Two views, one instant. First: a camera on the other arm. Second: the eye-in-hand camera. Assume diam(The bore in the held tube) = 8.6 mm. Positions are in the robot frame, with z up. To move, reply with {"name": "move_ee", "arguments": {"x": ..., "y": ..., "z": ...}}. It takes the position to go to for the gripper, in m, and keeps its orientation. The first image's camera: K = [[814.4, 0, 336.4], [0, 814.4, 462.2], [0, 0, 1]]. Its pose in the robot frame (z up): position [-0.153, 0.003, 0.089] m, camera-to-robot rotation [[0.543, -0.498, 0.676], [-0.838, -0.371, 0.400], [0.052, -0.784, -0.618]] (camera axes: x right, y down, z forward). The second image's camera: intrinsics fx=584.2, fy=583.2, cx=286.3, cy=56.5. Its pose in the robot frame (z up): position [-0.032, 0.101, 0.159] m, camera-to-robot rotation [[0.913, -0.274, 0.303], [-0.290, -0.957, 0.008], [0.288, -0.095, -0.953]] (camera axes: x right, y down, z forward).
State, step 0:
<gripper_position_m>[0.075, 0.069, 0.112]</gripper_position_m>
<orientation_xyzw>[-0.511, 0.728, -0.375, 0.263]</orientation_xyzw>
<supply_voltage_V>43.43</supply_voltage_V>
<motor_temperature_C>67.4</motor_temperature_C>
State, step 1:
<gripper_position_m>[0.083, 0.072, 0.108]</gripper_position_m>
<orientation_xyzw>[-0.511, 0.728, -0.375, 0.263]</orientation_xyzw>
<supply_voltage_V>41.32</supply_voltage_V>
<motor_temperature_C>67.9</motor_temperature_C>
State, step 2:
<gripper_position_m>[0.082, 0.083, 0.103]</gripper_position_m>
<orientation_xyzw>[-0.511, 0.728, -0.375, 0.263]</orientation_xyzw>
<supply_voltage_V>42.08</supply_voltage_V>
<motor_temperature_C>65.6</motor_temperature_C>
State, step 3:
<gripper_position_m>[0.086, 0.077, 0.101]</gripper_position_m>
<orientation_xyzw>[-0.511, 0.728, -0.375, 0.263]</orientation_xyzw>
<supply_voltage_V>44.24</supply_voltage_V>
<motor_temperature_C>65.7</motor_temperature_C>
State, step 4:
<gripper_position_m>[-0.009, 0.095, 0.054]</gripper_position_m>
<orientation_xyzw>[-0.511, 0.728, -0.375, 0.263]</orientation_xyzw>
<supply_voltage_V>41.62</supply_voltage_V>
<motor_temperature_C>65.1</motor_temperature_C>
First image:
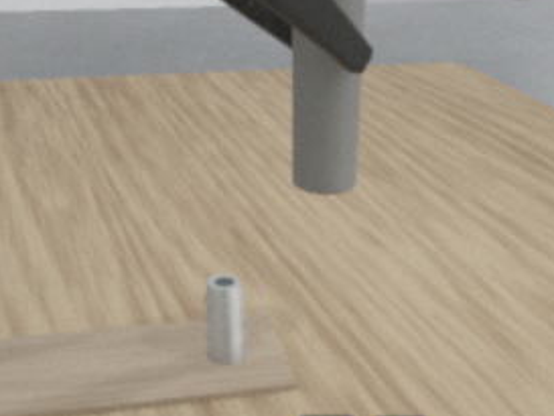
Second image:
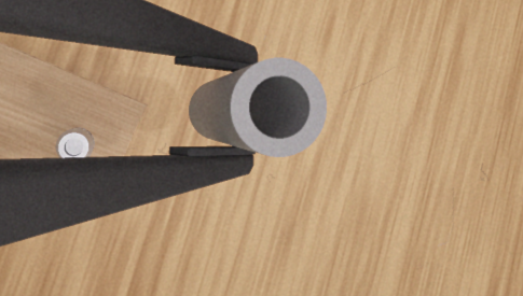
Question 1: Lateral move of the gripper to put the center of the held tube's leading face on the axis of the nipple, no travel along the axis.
{"name": "move_ee", "arguments": {"x": -0.041, "y": 0.096, "z": 0.054}}
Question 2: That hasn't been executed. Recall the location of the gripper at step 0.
[0.075, 0.069, 0.112]
